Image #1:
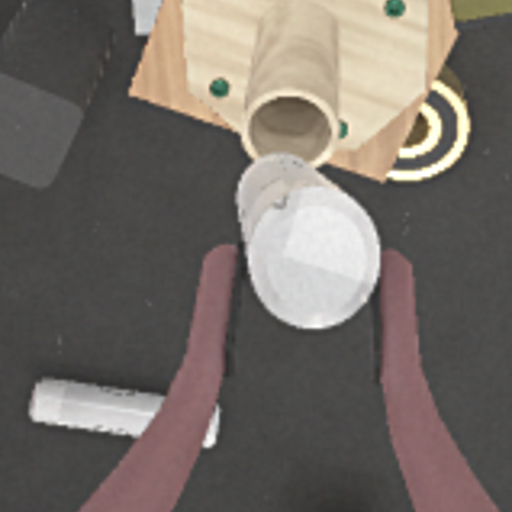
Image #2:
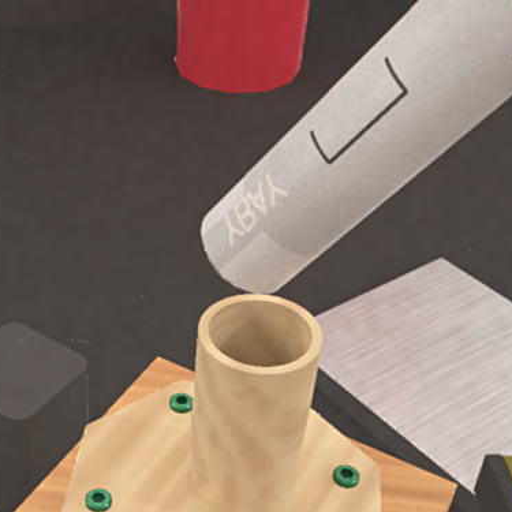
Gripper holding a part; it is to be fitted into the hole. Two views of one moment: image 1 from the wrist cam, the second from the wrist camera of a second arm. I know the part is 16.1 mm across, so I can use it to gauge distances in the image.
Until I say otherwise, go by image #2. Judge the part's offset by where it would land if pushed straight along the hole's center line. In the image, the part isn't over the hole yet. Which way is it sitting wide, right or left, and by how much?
Left, 5 mm
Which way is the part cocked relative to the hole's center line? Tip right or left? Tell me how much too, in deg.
32 deg left
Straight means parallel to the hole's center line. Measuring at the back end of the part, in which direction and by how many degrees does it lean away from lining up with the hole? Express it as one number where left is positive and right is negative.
-32°
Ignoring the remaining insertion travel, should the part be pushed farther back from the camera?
No.
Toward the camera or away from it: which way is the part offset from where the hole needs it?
Away
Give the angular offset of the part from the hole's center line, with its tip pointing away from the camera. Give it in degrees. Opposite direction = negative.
+9
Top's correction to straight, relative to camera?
9° away from the camera.
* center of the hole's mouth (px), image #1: [289, 131]
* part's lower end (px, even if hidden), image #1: [278, 195]
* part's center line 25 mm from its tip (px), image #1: [287, 209]
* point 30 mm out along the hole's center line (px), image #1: [280, 232]
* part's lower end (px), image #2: [236, 257]
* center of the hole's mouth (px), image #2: [260, 332]
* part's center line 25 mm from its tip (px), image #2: [344, 158]
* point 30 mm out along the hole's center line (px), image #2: [280, 173]
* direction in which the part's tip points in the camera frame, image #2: [-0.49, 0.49, 0.73]
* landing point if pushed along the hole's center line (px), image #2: [229, 322]
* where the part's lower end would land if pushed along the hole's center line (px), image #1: [282, 153]
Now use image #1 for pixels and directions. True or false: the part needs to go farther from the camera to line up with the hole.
False
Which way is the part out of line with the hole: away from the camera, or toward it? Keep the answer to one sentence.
It is out of line away from the camera.
